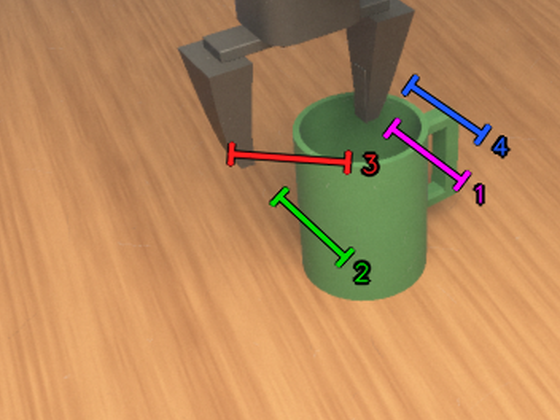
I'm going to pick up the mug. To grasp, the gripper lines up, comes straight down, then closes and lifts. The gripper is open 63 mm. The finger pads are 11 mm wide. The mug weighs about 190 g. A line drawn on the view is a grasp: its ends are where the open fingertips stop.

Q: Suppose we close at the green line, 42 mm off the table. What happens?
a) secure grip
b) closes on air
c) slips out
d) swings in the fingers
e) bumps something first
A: c
